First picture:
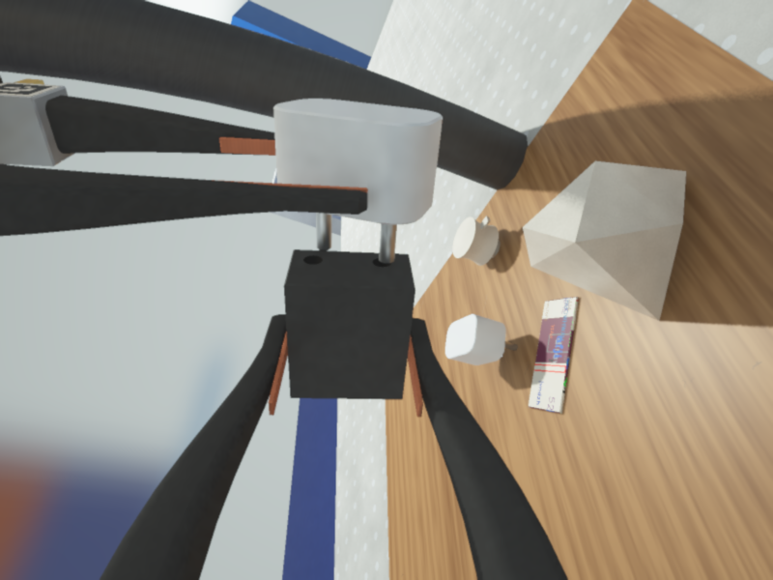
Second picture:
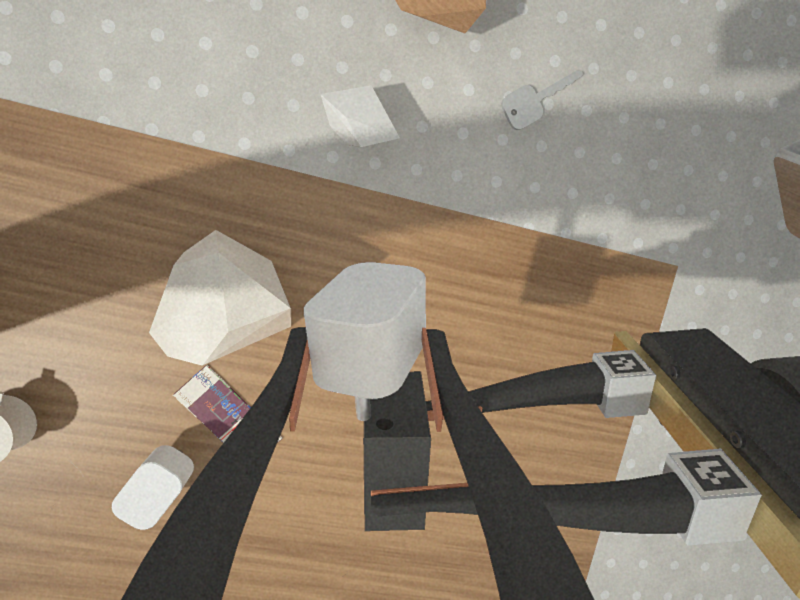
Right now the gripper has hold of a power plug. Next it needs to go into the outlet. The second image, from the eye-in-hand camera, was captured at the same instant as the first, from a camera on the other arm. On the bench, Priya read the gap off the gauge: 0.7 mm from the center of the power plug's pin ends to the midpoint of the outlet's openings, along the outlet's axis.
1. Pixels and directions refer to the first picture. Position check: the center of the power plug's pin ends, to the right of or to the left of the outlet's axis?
right
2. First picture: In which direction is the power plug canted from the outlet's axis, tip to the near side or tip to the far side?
near side
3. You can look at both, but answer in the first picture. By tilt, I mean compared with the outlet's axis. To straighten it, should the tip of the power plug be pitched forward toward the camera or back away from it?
The tip should be pitched back away from the camera.
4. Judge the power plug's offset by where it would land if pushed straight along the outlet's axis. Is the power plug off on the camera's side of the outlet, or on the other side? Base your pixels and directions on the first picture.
the other side
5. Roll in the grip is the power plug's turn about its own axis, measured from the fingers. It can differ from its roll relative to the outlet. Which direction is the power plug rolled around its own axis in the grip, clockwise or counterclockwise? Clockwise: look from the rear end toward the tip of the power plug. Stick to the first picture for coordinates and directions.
clockwise
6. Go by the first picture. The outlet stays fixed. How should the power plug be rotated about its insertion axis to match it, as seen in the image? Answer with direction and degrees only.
counterclockwise 22 degrees
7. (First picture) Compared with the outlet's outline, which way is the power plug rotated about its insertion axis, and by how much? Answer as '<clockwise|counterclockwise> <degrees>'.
clockwise 22
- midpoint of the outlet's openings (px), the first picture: [347, 261]
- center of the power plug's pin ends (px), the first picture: [354, 254]
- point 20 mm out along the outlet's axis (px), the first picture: [349, 191]
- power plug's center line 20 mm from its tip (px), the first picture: [357, 184]
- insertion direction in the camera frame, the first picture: [-0.07, 0.84, 0.53]
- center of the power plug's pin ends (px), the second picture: [375, 398]
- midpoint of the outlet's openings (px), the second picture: [384, 403]
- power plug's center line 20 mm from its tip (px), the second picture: [371, 344]
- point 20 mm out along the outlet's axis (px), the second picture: [384, 349]
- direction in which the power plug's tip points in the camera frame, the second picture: [0.03, 0.89, 0.46]
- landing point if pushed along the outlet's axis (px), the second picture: [375, 399]
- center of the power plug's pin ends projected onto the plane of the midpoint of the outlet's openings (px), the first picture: [354, 256]
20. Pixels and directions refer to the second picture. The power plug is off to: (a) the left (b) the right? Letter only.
a
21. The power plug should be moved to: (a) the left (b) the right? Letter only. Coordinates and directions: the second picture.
b
